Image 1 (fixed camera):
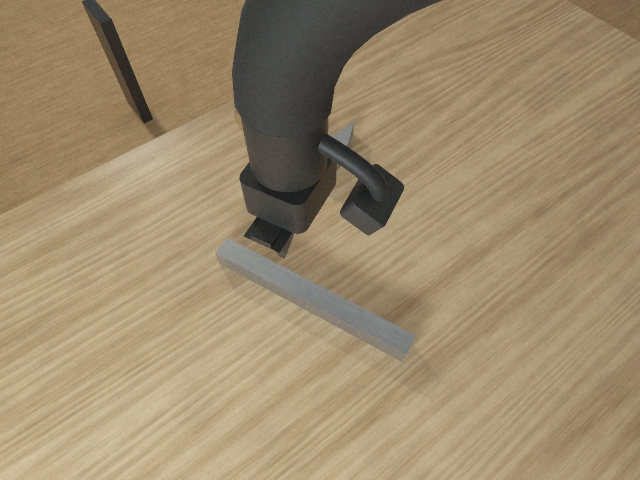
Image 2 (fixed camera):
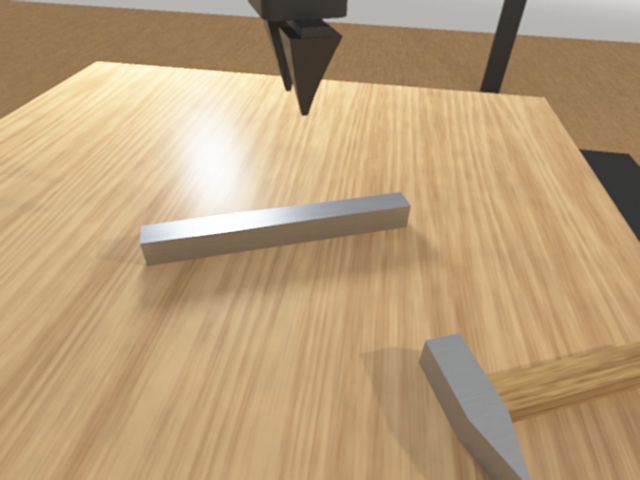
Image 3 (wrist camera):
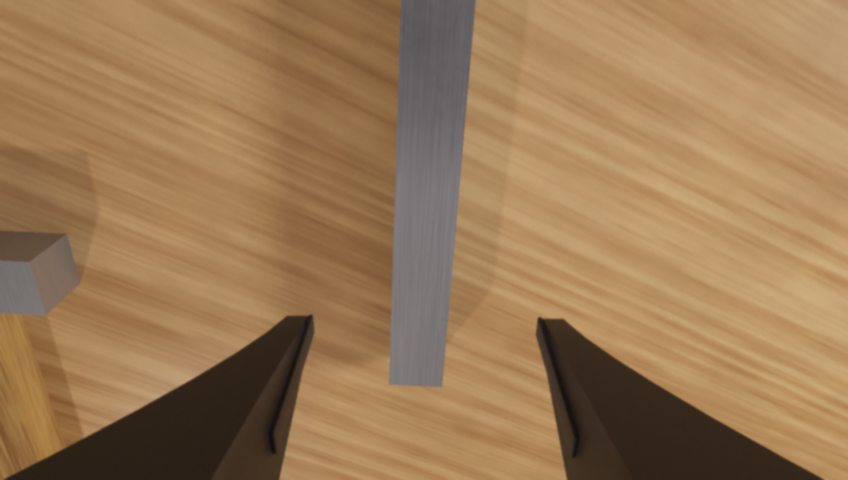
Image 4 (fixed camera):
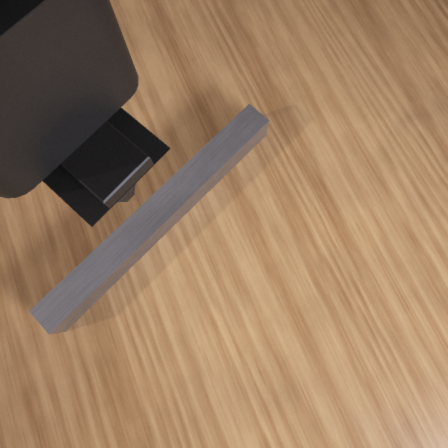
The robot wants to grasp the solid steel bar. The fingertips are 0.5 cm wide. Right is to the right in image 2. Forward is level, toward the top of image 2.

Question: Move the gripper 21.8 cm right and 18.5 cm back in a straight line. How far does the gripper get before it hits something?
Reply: All the way
